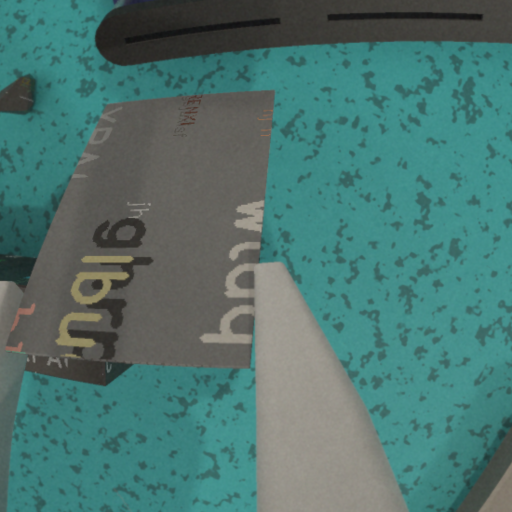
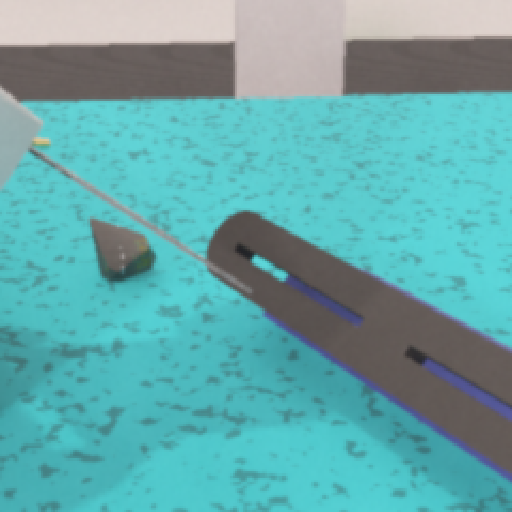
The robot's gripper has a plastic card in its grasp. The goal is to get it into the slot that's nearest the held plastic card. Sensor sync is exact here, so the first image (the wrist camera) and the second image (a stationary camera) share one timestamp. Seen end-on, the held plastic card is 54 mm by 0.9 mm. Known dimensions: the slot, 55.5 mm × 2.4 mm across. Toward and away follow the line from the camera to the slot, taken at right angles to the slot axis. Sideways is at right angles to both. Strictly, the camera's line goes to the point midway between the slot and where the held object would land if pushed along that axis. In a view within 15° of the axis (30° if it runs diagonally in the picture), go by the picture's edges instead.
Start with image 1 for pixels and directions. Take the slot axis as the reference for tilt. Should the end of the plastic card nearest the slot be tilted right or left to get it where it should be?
left
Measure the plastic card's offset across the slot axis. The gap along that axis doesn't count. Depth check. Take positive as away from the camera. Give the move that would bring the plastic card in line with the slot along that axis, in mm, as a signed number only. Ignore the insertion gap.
-7.6
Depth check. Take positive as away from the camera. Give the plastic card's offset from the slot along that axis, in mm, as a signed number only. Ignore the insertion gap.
+7.6
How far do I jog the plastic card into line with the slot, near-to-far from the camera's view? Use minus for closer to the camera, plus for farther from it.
-7.6 mm
